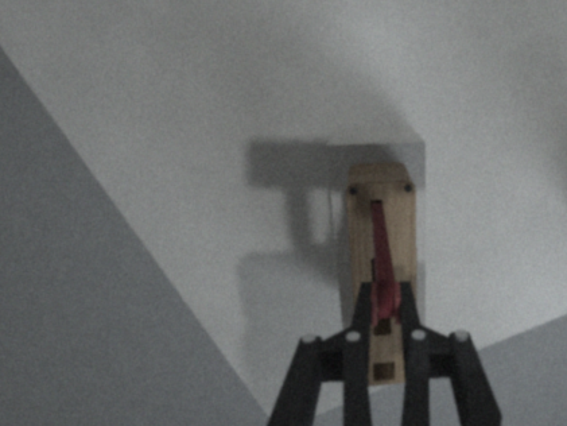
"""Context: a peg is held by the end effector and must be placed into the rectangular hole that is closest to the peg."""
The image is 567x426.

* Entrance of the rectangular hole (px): (377, 213)
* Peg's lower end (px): (377, 217)
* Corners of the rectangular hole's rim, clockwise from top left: (370, 200), (382, 199), (383, 226), (372, 226)
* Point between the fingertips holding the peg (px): (385, 293)
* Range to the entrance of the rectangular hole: 26.8 cm
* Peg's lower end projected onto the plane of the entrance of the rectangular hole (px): (377, 214)
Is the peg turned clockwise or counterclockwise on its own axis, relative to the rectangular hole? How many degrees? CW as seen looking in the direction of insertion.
Clockwise, 2°
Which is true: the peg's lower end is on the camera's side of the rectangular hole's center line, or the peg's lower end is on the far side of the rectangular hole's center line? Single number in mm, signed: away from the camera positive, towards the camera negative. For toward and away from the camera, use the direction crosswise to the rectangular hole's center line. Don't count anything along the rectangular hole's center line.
0.8
